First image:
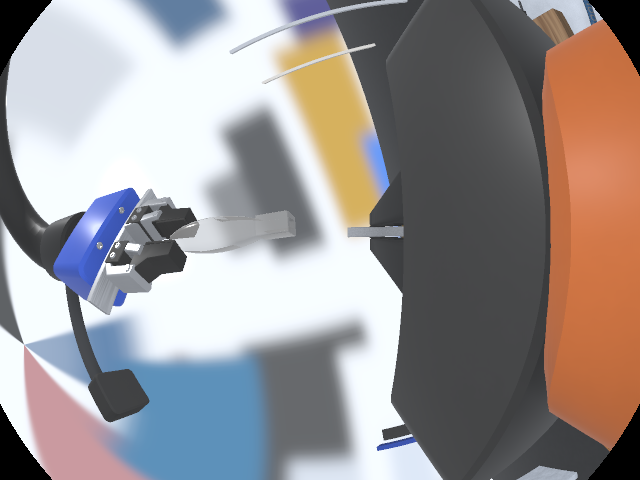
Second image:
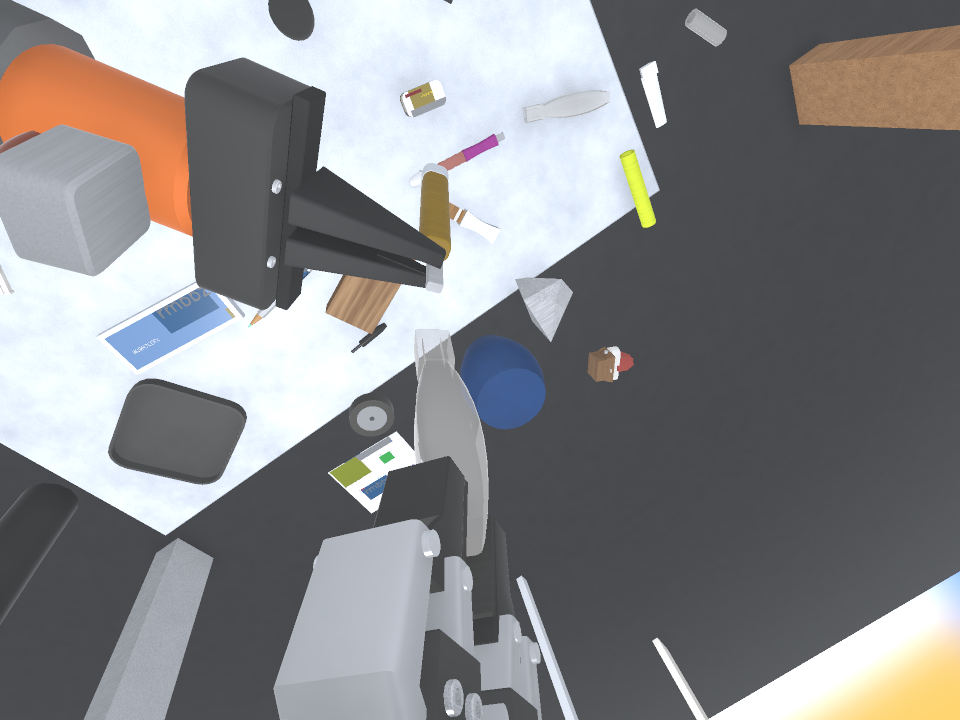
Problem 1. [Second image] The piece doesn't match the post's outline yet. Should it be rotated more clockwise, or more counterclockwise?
It should be rotated more clockwise.

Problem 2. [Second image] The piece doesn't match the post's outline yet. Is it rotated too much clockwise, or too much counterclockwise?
It's rotated too much counterclockwise.

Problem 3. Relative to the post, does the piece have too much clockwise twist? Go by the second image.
No.

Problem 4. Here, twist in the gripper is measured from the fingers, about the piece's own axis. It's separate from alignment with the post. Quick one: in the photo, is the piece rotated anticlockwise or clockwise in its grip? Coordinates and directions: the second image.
It's rotated clockwise in its grip.

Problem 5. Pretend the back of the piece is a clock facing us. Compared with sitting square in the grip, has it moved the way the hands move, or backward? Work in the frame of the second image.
It has moved the way the hands move, 30°.

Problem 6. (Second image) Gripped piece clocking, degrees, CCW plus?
-30°

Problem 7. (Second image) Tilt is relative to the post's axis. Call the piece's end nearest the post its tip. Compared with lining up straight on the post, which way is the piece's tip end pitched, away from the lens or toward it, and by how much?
Away from the lens, 5°

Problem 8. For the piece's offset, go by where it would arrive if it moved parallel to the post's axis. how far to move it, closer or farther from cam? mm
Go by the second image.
closer, 5 mm

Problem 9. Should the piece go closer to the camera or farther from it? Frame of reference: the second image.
Closer

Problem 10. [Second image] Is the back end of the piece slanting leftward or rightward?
It slants rightward.

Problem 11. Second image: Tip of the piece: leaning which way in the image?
Left

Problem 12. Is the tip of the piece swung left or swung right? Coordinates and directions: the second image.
It's swung left.

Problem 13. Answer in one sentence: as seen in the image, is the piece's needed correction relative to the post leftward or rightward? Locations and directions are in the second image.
Its needed correction is rightward.
